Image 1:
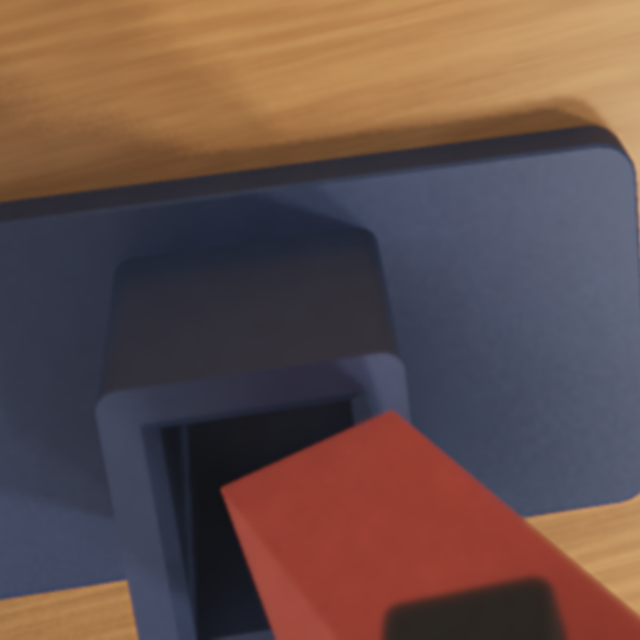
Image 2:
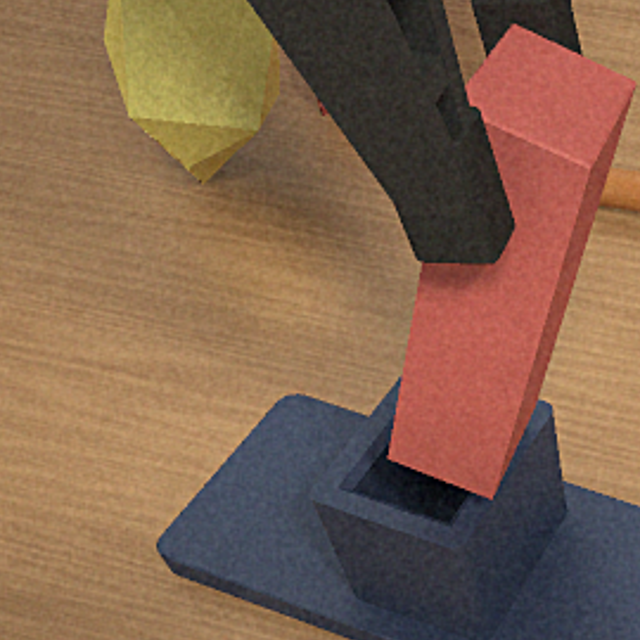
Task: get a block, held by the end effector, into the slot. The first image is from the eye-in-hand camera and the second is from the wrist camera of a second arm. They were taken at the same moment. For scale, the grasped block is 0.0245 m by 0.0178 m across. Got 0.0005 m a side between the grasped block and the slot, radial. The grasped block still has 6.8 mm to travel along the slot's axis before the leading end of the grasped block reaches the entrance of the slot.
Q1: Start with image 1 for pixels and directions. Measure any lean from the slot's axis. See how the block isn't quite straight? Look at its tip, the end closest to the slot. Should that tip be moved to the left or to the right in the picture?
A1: Right
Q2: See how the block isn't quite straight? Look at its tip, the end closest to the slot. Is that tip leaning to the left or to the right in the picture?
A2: Left
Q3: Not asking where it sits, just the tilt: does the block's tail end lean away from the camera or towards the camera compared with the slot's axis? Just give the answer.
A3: Towards
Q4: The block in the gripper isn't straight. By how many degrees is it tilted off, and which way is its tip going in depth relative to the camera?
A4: 11°, tip away from the camera
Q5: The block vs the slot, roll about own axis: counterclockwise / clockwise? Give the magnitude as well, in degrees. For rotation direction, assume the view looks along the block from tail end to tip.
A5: Counterclockwise, 10°
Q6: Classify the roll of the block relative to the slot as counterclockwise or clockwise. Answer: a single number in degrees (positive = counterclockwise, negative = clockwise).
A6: 10
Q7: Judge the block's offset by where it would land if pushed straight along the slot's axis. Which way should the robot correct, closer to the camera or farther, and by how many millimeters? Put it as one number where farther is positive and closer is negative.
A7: +1 mm
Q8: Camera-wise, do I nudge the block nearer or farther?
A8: farther
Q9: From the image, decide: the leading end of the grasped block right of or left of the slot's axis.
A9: Right
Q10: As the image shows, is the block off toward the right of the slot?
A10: Yes
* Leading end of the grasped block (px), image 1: (345, 557)
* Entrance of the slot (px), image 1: (272, 531)
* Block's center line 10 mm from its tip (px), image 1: (380, 597)
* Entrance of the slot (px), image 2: (435, 449)
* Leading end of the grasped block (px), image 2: (464, 433)
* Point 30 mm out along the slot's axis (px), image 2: (399, 319)
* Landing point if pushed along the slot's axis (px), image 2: (471, 459)
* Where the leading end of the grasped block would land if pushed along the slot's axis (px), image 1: (340, 518)
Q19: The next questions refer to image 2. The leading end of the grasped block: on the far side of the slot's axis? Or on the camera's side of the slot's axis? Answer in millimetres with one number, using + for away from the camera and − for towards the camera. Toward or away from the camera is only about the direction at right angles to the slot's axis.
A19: -4
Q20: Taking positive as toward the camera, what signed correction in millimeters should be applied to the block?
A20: -4 mm
